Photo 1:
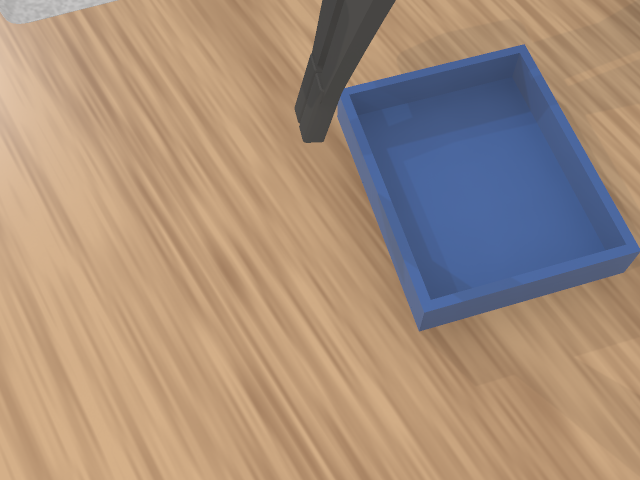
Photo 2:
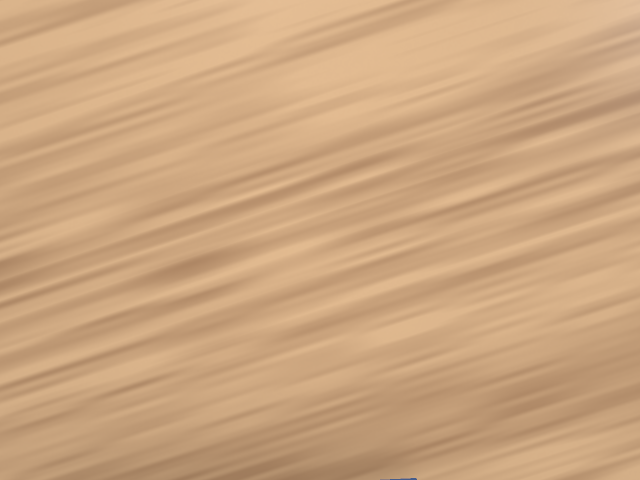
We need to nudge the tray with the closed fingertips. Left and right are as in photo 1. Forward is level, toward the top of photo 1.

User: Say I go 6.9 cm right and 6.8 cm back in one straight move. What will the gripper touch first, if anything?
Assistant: Nothing
